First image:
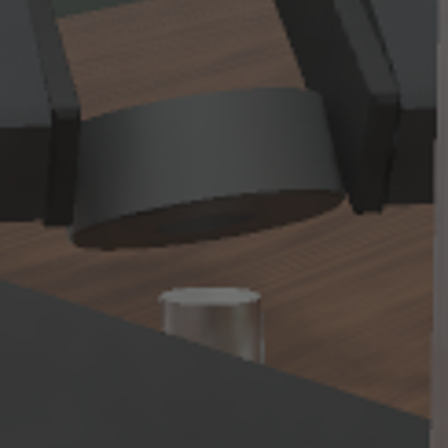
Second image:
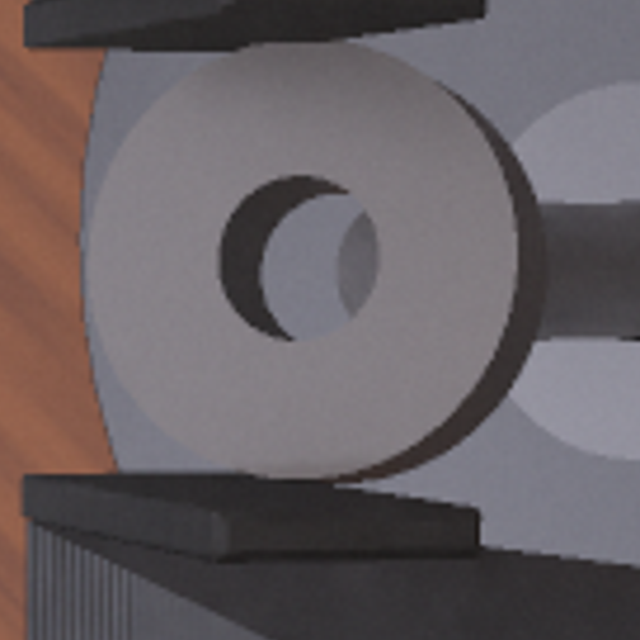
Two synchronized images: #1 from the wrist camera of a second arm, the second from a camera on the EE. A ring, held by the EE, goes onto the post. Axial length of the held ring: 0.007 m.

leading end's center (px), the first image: (206, 223)
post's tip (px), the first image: (210, 296)
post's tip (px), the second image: (398, 271)
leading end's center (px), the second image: (338, 272)
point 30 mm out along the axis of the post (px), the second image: (4, 270)
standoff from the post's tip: 5.1 mm
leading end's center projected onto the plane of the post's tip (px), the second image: (398, 272)
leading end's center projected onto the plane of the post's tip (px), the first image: (211, 295)

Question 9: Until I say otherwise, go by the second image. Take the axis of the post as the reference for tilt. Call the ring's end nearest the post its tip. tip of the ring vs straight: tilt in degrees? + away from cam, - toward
+19°

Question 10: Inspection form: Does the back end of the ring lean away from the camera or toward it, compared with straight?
The back end leans 19° toward the camera.

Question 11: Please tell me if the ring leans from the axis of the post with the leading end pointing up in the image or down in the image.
down

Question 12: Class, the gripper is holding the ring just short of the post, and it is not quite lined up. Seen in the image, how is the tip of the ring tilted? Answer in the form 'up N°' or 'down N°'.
down 5°
